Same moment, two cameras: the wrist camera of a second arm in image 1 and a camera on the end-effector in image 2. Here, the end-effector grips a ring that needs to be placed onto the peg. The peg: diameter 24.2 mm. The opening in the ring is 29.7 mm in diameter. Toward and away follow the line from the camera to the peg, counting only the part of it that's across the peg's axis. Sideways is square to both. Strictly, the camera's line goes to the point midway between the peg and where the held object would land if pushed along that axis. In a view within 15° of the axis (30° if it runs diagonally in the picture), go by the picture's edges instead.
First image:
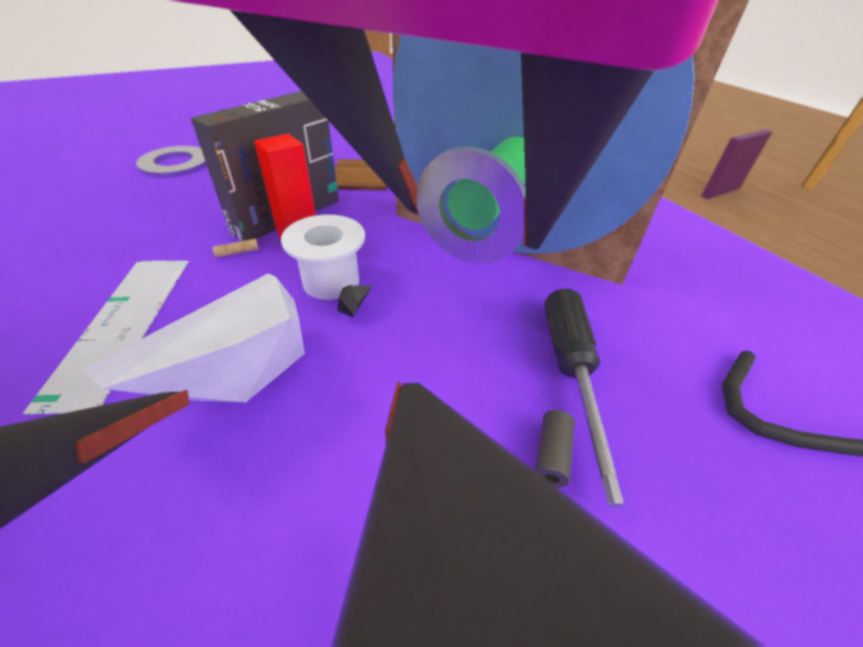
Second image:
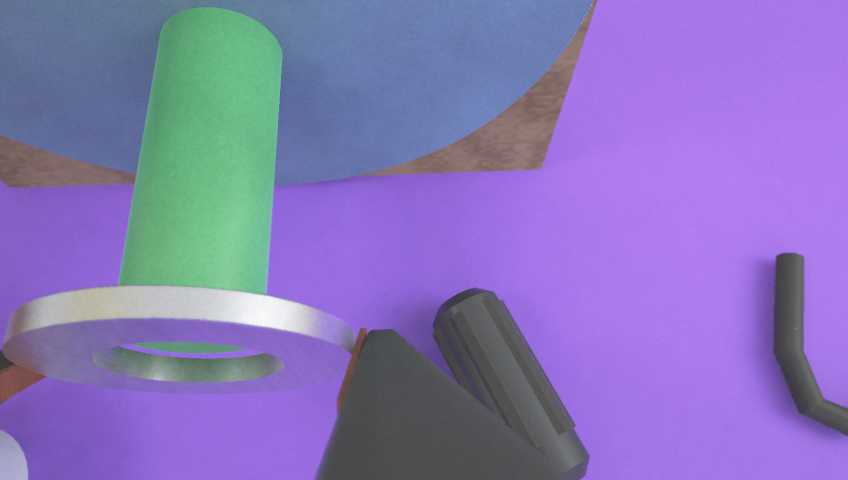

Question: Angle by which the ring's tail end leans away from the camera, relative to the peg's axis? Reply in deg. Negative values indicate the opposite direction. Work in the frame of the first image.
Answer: 0
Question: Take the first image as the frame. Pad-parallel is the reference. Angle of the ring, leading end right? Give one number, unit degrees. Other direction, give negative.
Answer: 0
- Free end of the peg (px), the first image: (471, 205)
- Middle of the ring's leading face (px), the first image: (472, 207)
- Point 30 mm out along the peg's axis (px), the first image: (441, 236)
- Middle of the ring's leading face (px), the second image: (195, 337)
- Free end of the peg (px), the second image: (189, 336)
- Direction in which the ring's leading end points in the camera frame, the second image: [-0.04, -0.91, 0.40]
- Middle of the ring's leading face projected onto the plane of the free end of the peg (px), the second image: (195, 336)
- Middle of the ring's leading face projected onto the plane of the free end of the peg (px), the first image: (472, 207)
